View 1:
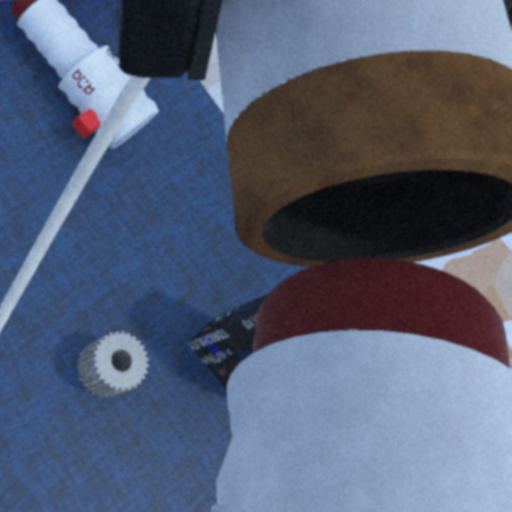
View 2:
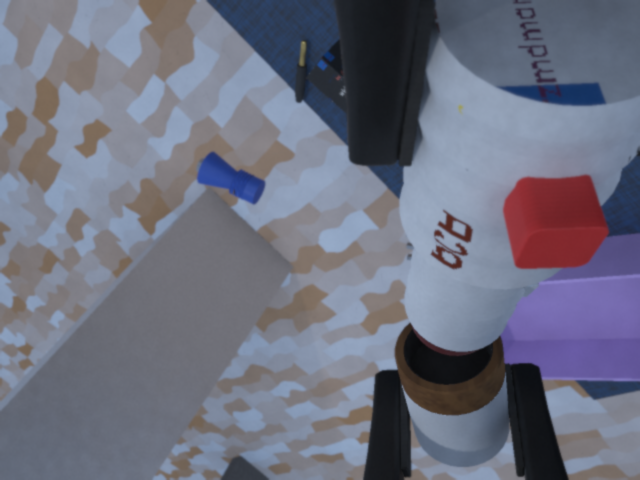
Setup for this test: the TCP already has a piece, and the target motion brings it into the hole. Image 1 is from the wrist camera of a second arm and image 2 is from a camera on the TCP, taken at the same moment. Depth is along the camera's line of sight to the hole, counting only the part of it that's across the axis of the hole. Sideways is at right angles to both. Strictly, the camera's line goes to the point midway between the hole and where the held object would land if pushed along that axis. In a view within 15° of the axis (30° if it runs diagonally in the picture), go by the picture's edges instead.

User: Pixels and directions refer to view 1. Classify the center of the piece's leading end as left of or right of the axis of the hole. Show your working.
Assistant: Leading end at (374, 324), hole at (387, 222)
Gap along the axis ≈ 7.7 mm
Pushed straight in, it lands at (358, 230)
Its miss has a component of 29.5 px left
Scale that way ≈ 13.31 px/mm
Offset = 29.5 / 13.31 = 2.2 mm
Final answer: left

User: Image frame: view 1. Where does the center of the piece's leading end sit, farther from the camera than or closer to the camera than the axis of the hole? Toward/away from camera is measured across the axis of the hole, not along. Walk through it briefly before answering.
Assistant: View 1: leading end at (374, 324), hole at (387, 222)
View 2: leading end at (451, 317), hole at (447, 347)
Let g be the gap along the axis, d the offset away from view 1's camera, and s the offset to the right in view 1
s ≈ -2.2 mm
In view 1 it looks 7.6 mm out along the axis: 0.94 g + 0.34 d + 0.01 s = 7.6
In view 2 it looks 6.0 mm out along the axis: 0.62 g + 0.76 d - 0.22 s = 6.0
Solving: g = 7.8 mm, d = 0.9 mm
Final answer: farther

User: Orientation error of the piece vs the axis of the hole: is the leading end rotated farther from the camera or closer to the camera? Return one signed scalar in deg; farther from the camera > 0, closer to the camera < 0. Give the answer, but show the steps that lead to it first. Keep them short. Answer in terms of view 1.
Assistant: If it were straight, the piece would be seen about 76° from end-on
It's seen about 57° from end-on
Its back end leans 76 - 57 = 19° closer to the camera, so its leading end points farther from the camera
Final answer: 19

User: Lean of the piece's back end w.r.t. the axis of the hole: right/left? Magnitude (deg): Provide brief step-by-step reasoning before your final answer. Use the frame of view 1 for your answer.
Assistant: Leading end at (374, 324)
10 mm back along its center line: (376, 447)
If it were straight, that would be at (397, 461)
The difference has a component of 17.5 px left
At about 15.01 px/mm, that's 17.5 / 15.01 = 1.2 mm
Its back end leans asin(1.2 / 10) = 7° that way, so its leading end points right
Final answer: 7 degrees left
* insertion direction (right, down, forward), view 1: [-0.01, -0.91, 0.42]
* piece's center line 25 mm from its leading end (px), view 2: (472, 258)
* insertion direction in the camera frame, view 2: [0.24, 0.73, 0.64]
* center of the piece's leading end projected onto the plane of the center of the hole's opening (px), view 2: (454, 340)
